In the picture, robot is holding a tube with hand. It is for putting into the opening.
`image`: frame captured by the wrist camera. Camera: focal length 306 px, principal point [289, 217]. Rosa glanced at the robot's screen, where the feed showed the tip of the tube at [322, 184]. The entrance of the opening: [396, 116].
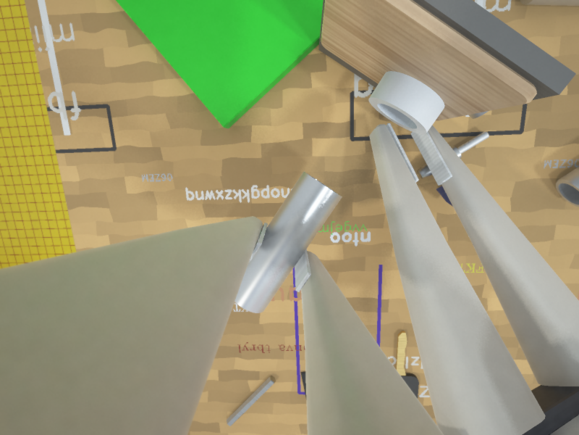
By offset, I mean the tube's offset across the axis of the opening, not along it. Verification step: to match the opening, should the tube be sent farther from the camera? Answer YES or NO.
YES
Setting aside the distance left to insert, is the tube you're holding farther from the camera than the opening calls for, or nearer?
Nearer
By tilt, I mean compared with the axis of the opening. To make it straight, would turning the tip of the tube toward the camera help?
Yes
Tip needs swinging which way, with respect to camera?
Toward the camera.
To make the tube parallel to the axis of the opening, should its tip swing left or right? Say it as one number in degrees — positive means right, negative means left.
-0.7
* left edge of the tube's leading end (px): [303, 171]
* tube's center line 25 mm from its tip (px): [290, 233]
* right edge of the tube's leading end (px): [342, 196]
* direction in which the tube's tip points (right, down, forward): [0.54, -0.82, -0.17]
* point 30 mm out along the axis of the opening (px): [356, 175]
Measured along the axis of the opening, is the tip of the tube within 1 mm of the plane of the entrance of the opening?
no
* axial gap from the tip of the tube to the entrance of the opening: 40.3 mm
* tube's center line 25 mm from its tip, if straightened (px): [291, 232]
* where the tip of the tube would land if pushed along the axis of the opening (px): [380, 95]
